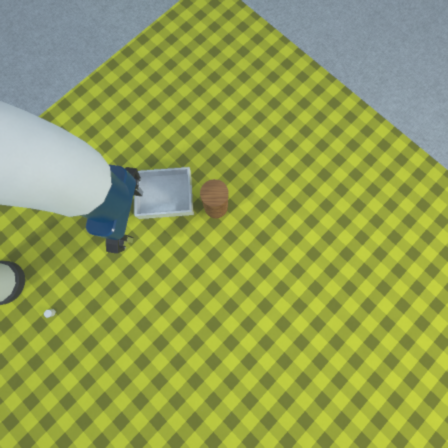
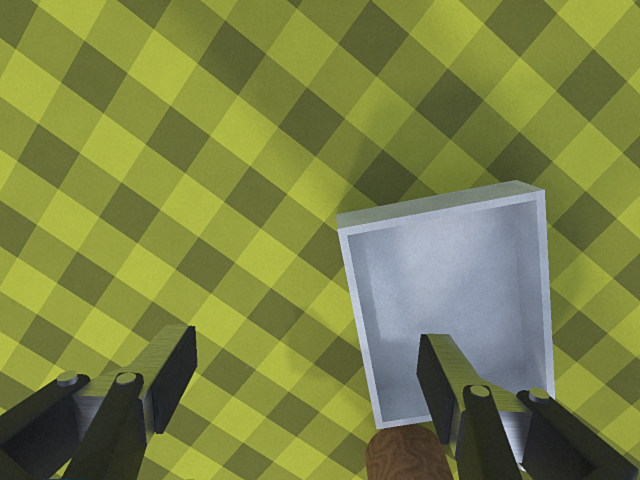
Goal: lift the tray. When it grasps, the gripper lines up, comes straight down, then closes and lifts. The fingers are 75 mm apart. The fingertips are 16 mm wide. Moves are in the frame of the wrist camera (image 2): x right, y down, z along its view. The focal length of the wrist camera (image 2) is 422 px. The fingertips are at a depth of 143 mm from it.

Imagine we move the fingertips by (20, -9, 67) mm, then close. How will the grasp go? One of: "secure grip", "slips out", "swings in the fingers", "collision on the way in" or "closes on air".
closes on air

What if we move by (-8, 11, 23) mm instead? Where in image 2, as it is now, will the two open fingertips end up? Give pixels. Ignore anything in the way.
(194, 359) and (384, 365)

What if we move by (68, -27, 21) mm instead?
(386, 262) and (579, 268)
